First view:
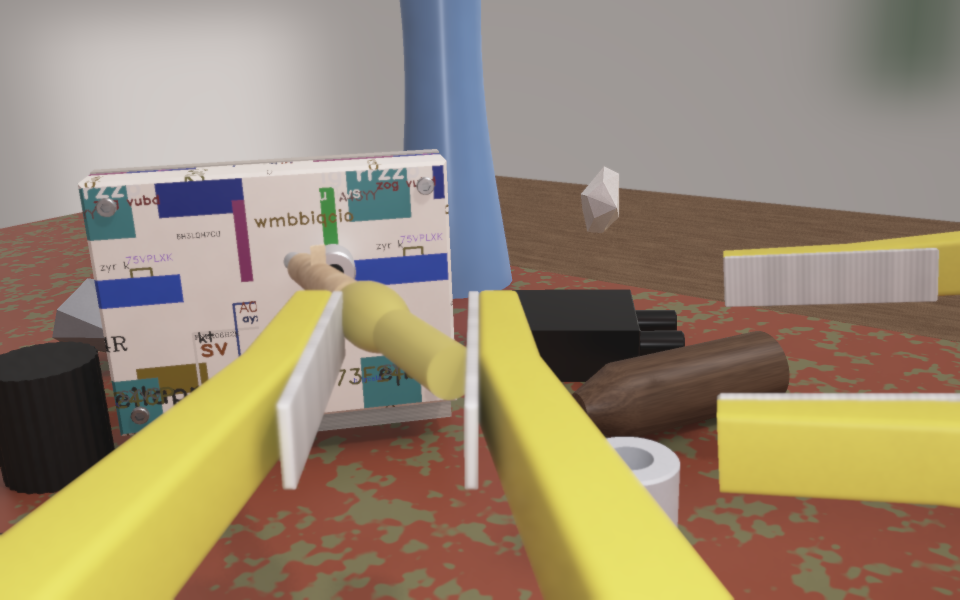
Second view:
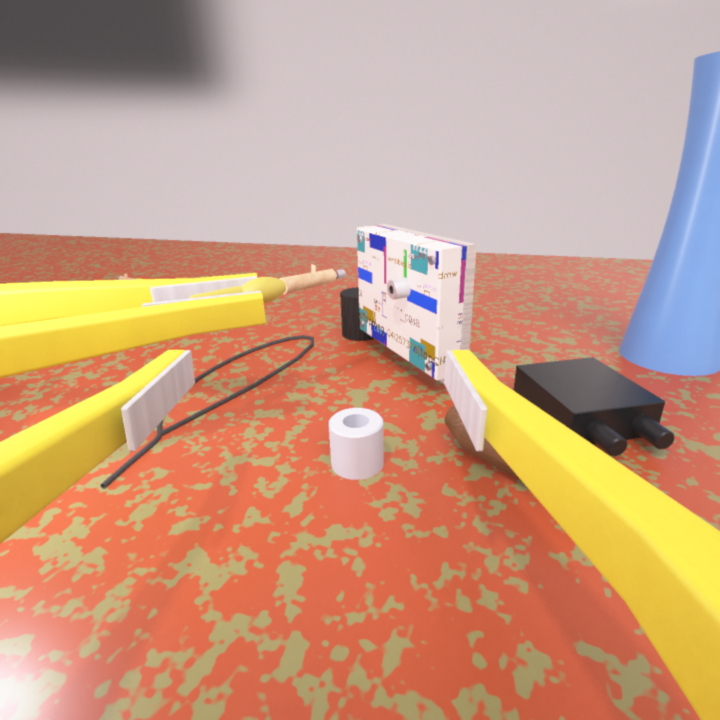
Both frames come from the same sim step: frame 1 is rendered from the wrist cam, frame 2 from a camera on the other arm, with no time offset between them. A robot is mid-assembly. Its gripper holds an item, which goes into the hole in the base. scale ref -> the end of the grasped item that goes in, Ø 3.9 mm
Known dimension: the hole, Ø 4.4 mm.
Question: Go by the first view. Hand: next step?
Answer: Tilt the item's back end 17° left, pivoting on its tip. Shift the item 9 mm right and 9 mm toward the bottom of the picture. Then guide it straight in.
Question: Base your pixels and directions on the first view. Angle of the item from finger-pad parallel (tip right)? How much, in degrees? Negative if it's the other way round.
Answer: -28
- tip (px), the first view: (292, 260)
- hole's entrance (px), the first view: (334, 272)
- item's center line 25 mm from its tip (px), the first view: (332, 288)
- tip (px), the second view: (343, 273)
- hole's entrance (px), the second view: (391, 289)
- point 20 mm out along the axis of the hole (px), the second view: (354, 295)
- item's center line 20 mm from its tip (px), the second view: (309, 280)
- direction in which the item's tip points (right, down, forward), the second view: [0.74, -0.27, 0.62]
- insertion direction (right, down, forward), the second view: [0.90, -0.20, 0.39]
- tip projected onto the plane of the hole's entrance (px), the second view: (382, 267)
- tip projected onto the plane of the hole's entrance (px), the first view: (293, 236)
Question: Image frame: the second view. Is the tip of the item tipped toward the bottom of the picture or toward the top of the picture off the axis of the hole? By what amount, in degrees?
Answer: 3° up
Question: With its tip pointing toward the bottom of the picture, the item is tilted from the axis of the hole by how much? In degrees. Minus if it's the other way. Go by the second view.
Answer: -3
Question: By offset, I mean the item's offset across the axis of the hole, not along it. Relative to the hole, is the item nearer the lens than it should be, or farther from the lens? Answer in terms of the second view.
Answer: Farther
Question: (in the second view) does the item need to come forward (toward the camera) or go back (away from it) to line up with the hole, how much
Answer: forward, 6 mm
